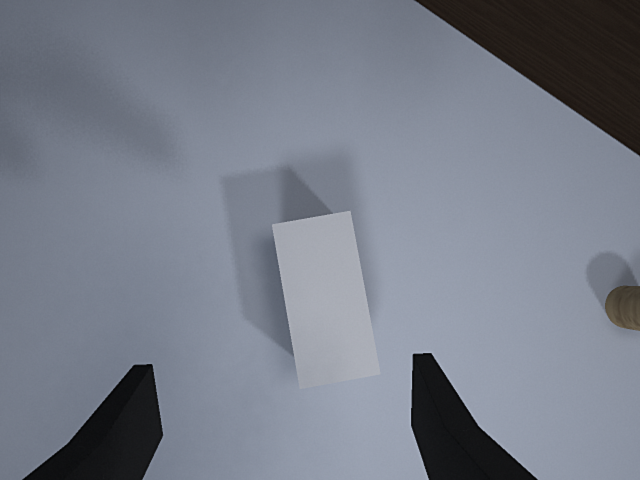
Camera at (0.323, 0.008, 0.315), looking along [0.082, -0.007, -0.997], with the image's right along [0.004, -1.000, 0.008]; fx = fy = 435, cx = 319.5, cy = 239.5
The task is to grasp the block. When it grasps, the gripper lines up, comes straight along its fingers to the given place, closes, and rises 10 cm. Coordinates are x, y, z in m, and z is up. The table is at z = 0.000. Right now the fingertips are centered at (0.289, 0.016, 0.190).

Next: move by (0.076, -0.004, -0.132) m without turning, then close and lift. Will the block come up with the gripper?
Yes.
